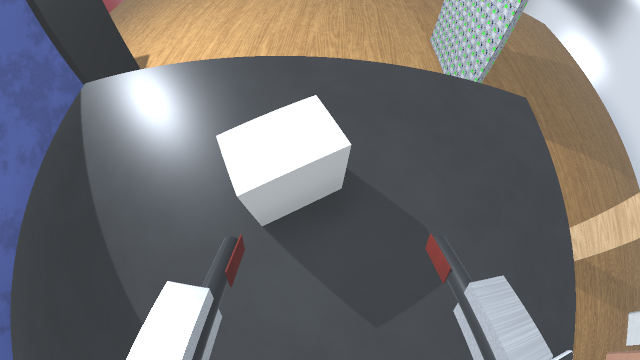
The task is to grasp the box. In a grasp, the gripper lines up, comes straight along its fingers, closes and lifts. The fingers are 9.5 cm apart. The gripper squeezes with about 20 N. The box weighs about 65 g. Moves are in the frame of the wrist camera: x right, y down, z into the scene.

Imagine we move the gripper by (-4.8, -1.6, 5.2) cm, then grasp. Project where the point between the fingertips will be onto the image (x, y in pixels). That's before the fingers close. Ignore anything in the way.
(264, 202)

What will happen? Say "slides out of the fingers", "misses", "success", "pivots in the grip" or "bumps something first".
slides out of the fingers

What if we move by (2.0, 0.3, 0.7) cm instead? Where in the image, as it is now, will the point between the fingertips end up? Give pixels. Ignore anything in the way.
(375, 246)

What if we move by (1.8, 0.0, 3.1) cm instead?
(363, 231)

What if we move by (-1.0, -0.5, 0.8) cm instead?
(317, 230)

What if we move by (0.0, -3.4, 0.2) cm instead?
(339, 175)
